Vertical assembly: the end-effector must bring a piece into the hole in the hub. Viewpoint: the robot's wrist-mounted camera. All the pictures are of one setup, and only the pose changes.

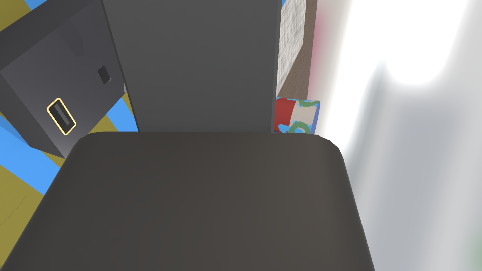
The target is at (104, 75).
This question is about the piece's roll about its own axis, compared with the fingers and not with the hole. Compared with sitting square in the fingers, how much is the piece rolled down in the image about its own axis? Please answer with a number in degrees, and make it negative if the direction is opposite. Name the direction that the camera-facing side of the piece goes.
-18
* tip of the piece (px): (126, 83)

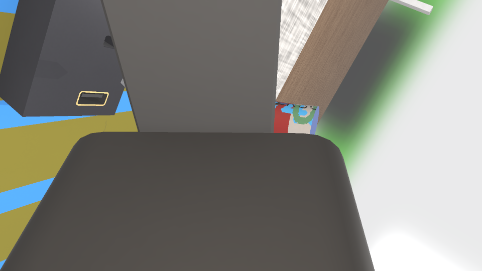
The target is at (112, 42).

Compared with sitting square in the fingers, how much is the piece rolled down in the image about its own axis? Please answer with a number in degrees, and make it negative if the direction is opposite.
26
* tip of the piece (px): (126, 83)

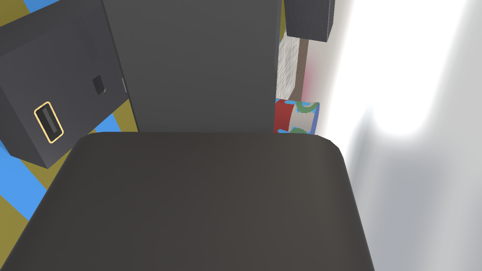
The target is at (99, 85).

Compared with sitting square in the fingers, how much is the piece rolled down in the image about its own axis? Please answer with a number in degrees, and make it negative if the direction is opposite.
0
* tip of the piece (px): (126, 83)
